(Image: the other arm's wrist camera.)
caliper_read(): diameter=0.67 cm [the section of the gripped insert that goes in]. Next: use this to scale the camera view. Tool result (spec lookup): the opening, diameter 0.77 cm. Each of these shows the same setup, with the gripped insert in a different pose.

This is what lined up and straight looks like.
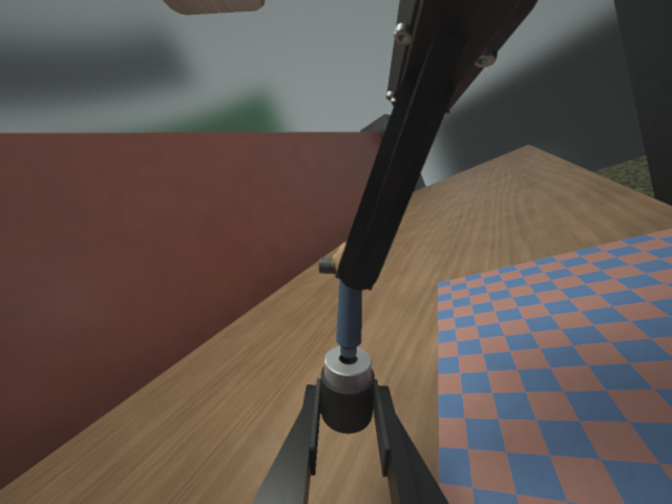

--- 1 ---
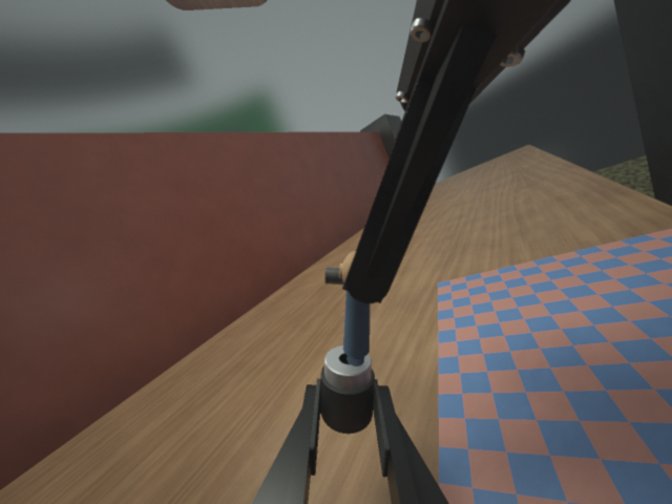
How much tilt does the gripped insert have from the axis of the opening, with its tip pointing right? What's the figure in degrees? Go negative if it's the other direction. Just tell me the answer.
0
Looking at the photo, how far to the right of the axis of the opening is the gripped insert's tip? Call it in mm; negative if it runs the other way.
3.0
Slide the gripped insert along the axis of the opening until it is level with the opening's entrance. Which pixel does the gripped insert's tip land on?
[355, 361]

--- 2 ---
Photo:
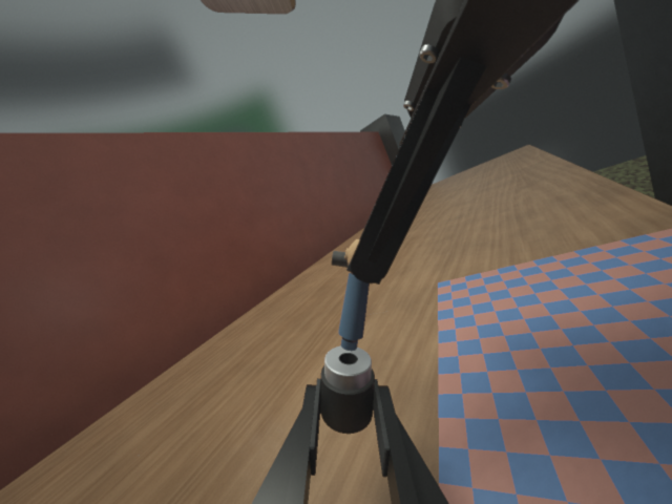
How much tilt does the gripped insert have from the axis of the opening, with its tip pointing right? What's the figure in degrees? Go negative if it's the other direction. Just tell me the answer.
-6
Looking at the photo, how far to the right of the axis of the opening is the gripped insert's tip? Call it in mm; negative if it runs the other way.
0.1
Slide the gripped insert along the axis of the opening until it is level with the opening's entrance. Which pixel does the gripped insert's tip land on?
[348, 354]

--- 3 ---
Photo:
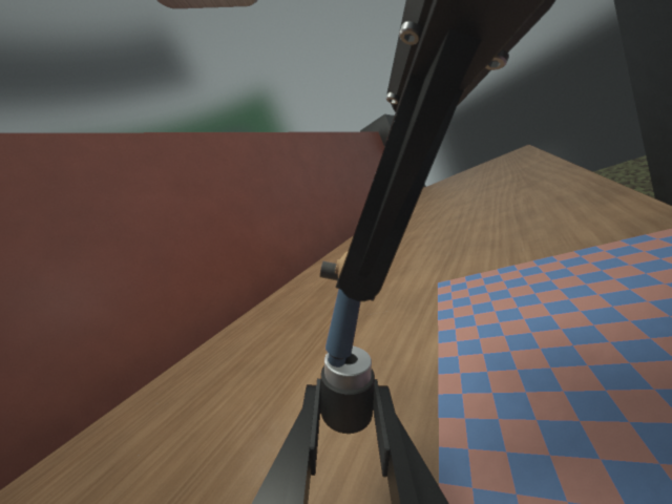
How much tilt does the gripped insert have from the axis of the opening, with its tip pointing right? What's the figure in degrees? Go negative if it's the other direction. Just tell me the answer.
-9
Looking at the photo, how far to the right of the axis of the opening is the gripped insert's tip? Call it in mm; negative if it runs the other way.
-4.7
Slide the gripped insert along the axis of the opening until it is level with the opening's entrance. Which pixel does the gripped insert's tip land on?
[336, 364]

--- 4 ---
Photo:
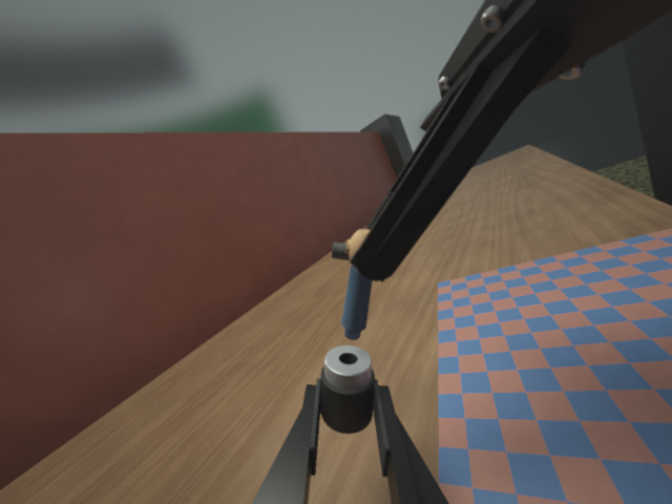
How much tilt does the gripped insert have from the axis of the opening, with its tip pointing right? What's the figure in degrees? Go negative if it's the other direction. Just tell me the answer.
-5
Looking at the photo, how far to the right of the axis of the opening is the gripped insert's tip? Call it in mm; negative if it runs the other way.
1.3
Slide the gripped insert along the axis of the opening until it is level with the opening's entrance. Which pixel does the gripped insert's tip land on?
[351, 352]

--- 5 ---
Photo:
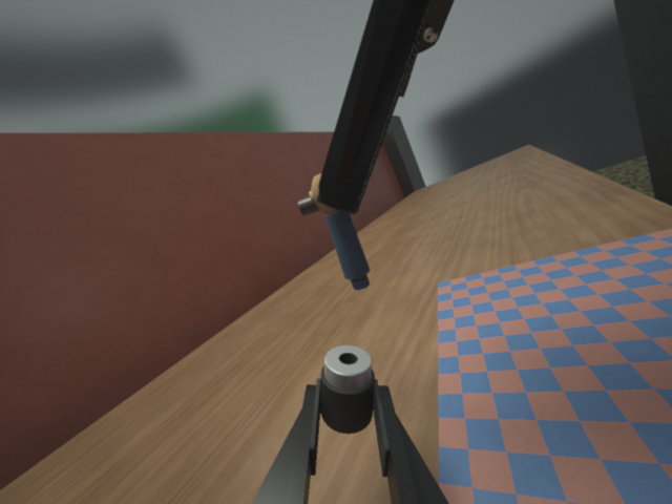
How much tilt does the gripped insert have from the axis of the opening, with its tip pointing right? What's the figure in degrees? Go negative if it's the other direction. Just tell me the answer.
20
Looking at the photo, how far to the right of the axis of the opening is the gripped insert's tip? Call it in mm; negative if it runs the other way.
4.2
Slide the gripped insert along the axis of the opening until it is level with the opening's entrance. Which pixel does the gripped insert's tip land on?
[358, 354]

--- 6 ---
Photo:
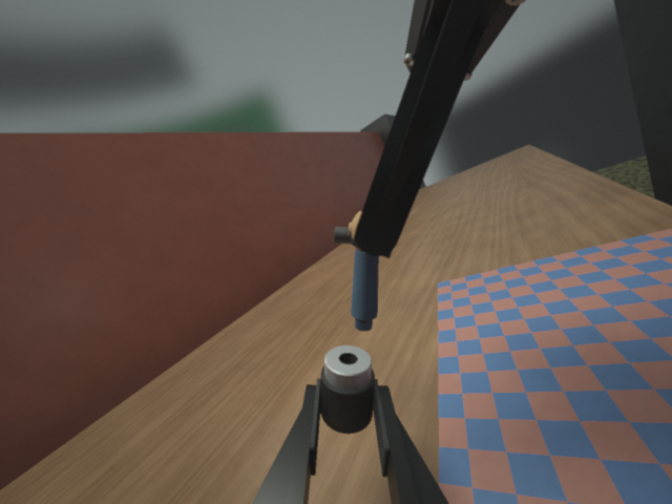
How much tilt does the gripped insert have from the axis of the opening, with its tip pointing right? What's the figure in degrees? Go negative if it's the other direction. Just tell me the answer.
0
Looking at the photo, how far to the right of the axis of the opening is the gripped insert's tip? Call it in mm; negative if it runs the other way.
5.4
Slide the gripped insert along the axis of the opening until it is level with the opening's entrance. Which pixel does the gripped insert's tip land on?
[361, 360]

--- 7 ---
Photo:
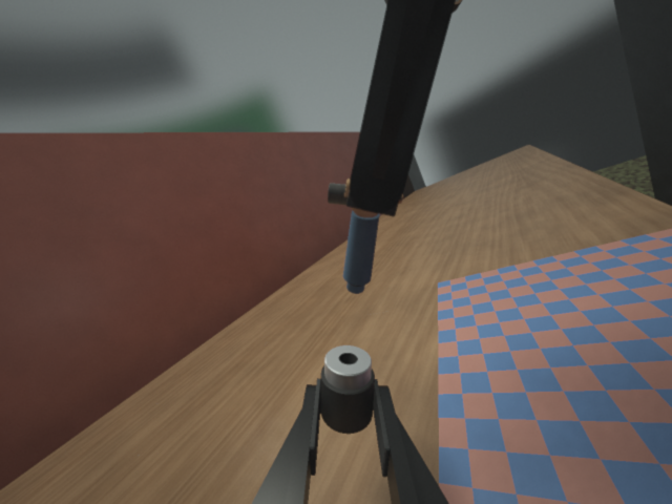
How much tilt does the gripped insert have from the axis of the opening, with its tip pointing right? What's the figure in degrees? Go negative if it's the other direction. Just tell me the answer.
-4
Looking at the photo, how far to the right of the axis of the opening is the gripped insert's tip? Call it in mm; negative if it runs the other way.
1.9
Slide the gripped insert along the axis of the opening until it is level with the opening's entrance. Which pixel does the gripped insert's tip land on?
[352, 359]
